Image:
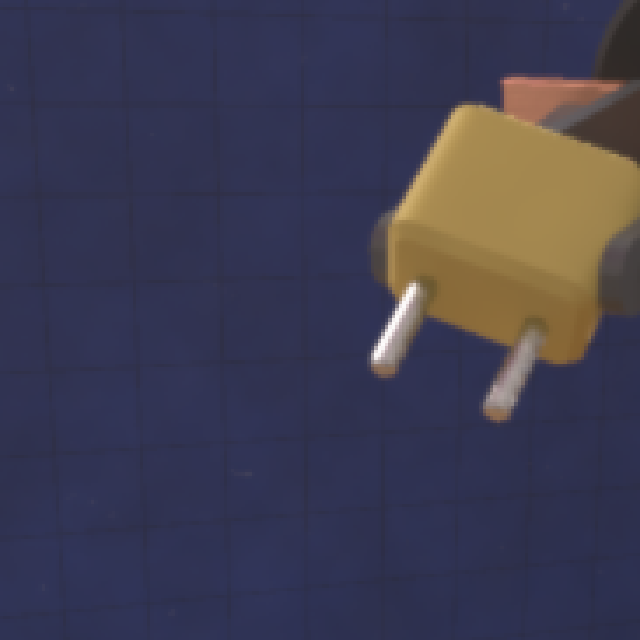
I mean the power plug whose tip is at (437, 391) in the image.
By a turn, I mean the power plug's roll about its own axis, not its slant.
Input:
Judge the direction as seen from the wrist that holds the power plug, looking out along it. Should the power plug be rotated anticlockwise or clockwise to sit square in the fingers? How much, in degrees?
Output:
clockwise, 22.1°

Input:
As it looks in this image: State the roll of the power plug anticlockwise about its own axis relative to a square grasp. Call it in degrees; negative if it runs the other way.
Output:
-22.1

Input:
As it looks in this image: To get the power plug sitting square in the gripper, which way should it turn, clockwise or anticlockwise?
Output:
anticlockwise

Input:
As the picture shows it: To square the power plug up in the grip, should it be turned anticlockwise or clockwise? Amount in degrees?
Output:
anticlockwise, 22.1°
